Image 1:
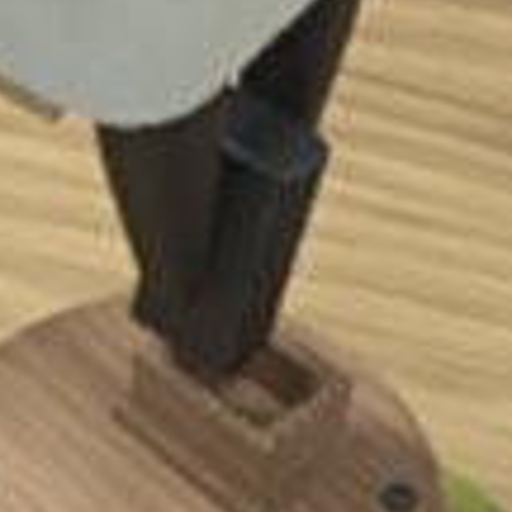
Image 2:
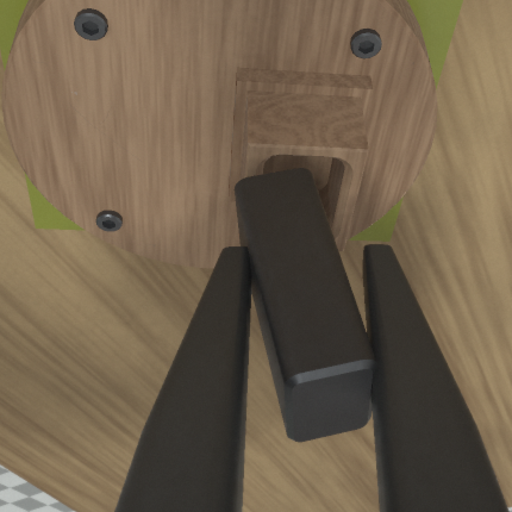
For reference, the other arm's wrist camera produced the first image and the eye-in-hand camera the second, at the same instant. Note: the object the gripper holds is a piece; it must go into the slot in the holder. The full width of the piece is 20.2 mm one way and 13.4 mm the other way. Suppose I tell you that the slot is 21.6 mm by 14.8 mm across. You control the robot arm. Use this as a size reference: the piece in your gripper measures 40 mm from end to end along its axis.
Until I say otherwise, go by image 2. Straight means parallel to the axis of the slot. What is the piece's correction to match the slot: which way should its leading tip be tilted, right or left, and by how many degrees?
Right, 10 degrees

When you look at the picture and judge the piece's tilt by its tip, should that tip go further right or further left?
The tip should go further right.

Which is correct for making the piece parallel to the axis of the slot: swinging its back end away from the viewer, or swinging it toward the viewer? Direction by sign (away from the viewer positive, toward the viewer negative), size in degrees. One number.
-1

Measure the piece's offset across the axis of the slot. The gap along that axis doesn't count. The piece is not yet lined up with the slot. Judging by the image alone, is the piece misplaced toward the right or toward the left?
Toward the left

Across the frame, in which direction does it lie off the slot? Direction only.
left

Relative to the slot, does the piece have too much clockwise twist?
No.

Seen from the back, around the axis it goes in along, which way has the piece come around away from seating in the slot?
Counterclockwise

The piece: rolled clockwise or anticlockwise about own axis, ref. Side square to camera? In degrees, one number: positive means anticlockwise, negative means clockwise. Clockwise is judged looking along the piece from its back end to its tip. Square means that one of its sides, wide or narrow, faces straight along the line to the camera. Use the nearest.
-9

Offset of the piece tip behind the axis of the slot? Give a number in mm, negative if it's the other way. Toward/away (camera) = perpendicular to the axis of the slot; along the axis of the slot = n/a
-6.4

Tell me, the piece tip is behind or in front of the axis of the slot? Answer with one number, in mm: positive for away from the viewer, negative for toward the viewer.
-6.4
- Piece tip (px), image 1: x=197, y=331
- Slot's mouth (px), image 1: x=244, y=363
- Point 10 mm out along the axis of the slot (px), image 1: x=251, y=322
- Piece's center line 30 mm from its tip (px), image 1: x=241, y=180
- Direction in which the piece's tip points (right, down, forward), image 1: [-0.13, 0.68, 0.72]
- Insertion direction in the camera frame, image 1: [0.00, 0.58, 0.81]
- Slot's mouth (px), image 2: x=299, y=202
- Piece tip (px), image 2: x=274, y=208
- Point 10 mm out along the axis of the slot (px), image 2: x=302, y=243
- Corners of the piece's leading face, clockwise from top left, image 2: x=238, y=178, x=305, y=166, x=306, y=236, x=245, y=247
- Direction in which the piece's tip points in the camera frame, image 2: [-0.24, -0.75, 0.62]
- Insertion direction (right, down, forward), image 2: [-0.06, -0.76, 0.65]
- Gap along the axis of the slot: 7.2 mm
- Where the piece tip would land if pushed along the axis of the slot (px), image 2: x=273, y=179
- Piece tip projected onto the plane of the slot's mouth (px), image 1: x=193, y=360

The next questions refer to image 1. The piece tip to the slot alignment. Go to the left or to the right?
Right

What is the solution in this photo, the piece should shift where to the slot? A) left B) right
B

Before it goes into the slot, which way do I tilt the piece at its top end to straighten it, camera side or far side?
Camera side

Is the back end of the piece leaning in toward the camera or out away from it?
away
